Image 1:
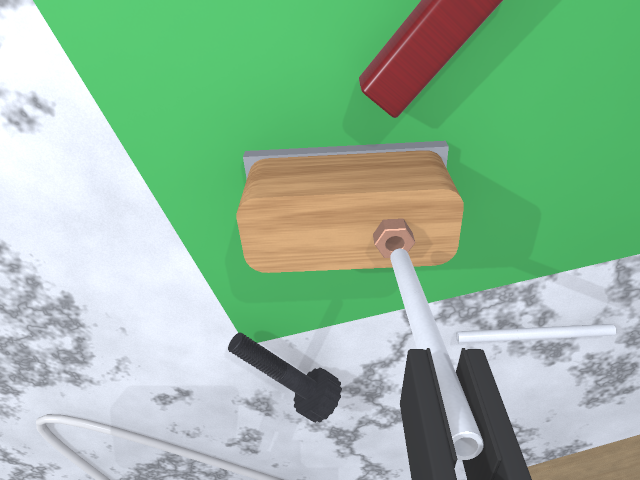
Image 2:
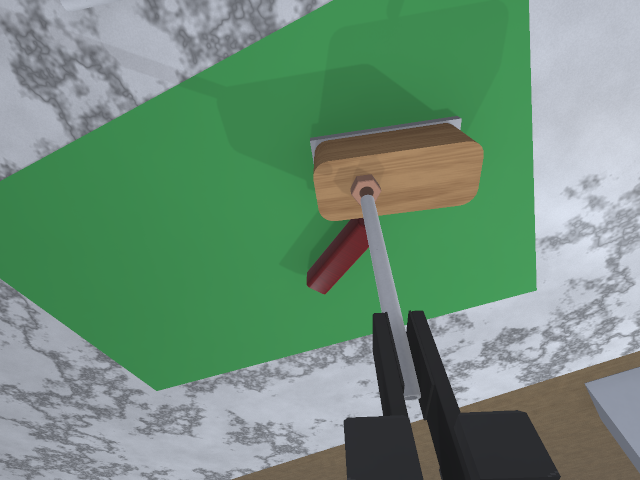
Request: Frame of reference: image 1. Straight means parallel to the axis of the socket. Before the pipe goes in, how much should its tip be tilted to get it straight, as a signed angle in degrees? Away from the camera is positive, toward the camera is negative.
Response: -14°

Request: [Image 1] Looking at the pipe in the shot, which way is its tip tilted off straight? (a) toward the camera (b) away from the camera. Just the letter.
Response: b

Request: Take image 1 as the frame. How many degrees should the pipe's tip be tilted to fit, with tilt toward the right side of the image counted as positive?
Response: 3°

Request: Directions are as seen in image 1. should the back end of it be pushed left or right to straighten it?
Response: left

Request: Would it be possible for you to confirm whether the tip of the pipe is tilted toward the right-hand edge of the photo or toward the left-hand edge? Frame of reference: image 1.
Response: It is tilted toward the left-hand edge.
